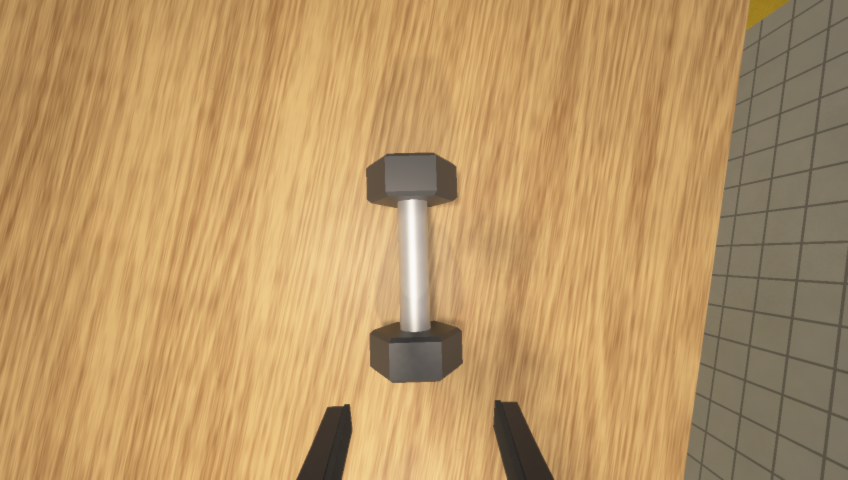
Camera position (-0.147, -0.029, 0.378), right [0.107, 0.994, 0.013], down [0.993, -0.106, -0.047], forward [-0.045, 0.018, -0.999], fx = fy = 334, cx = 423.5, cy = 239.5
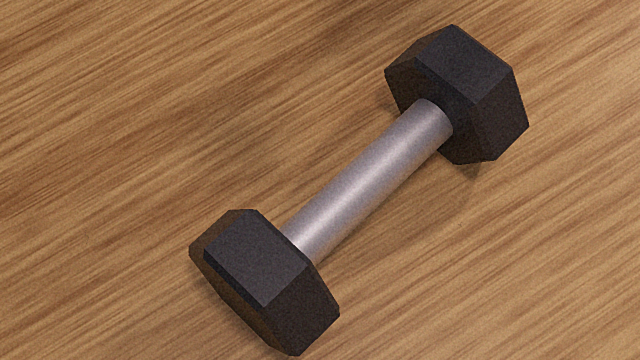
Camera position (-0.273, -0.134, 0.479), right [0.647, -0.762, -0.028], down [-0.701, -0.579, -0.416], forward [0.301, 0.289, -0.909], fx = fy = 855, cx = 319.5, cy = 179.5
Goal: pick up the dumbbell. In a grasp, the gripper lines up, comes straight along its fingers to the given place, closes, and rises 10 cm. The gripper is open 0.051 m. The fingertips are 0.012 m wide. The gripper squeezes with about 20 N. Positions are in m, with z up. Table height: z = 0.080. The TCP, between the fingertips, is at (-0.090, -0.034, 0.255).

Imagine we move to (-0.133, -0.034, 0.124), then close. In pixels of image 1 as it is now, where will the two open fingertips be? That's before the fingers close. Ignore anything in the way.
(381, 275) and (448, 273)

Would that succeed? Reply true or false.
false

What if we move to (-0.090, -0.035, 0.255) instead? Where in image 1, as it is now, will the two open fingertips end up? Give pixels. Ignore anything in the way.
(350, 416) and (492, 412)

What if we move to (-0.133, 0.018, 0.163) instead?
(454, 270) and (534, 268)

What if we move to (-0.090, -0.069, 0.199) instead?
(306, 373) and (404, 370)

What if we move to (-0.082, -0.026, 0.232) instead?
(385, 408) and (504, 405)

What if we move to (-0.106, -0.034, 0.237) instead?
(356, 356) and (479, 353)

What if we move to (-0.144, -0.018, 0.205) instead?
(392, 261) and (491, 258)

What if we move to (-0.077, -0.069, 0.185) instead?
(317, 389) and (408, 386)

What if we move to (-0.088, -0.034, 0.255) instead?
(352, 424) and (494, 420)
